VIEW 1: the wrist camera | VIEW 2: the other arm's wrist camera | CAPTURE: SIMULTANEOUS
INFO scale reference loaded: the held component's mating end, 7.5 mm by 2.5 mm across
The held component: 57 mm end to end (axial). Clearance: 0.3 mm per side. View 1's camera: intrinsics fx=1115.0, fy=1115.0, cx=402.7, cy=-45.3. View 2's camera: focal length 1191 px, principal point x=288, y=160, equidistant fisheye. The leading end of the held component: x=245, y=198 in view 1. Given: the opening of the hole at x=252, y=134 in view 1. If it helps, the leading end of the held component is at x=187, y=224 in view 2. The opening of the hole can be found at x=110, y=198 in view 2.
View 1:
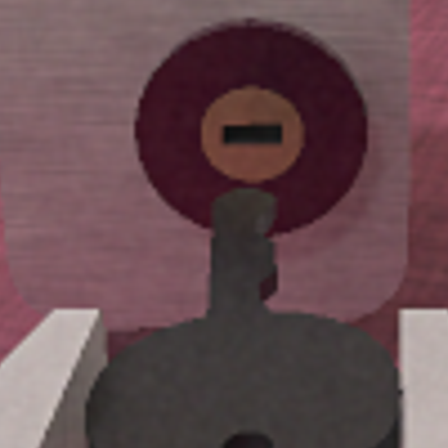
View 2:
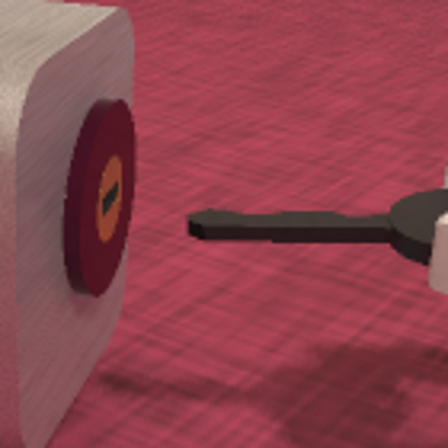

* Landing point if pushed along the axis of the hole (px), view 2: x=109, y=213

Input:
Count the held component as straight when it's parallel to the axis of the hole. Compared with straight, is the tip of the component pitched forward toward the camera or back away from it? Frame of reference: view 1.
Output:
The tip is pitched back away from the camera.

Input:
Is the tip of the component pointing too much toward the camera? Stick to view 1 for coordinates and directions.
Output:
No
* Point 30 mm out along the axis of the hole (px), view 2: x=302, y=223
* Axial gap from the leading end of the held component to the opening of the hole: 12.4 mm
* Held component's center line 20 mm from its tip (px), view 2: x=318, y=225
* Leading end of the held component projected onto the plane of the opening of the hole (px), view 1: x=253, y=152

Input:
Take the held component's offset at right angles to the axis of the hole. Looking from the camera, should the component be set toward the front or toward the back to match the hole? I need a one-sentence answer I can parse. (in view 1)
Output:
It should be set toward the front.
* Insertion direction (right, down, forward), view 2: [-0.99, -0.12, 0.11]
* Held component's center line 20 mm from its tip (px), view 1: x=246, y=275

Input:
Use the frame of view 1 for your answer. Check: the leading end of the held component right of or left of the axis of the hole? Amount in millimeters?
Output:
0.5 mm right

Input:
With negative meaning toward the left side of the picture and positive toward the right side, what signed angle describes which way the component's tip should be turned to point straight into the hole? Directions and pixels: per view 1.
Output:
+4°
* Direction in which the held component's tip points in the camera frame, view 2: [-1.00, -0.01, 0.06]
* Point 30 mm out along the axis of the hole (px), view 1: x=231, y=256
